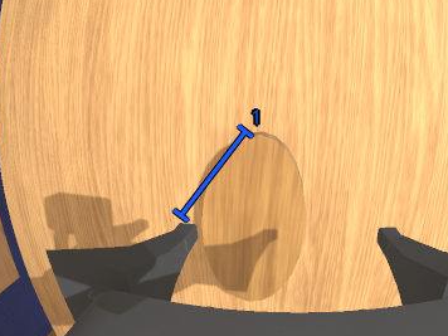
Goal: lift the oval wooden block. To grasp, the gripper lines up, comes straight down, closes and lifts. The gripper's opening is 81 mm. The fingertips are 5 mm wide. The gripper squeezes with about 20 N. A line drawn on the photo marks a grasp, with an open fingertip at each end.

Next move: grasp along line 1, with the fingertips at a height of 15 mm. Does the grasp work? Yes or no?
No
